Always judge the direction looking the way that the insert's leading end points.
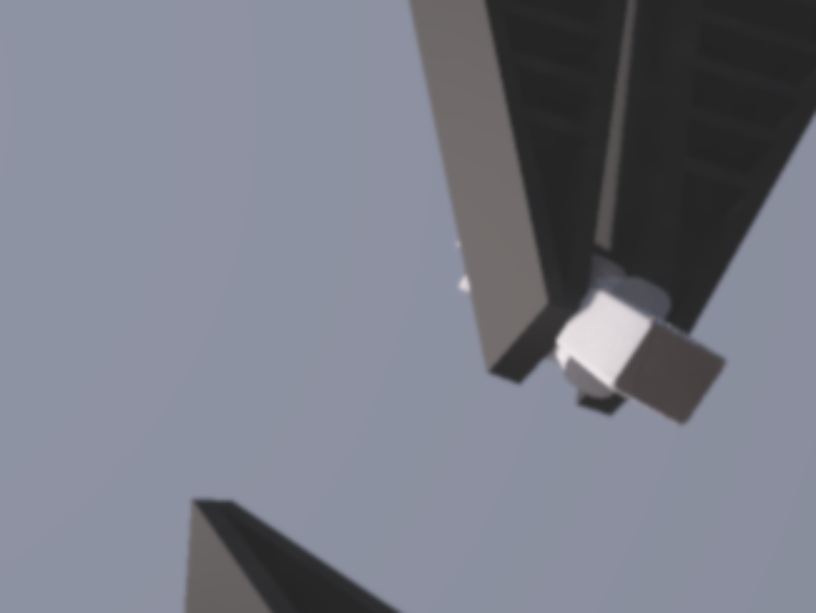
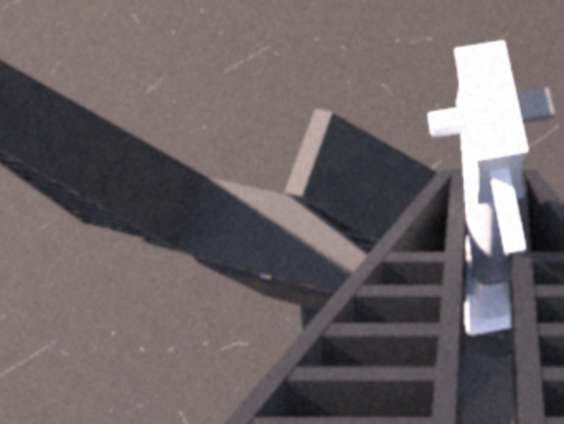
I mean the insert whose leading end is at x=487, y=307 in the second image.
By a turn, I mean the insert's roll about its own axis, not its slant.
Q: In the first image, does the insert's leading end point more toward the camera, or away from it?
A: Toward

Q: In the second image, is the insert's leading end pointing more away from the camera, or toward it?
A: Away

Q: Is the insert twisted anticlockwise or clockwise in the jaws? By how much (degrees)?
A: 10° anticlockwise
